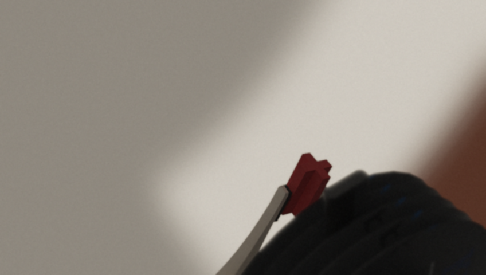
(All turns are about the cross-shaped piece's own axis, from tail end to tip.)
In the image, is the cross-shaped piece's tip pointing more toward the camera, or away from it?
Toward
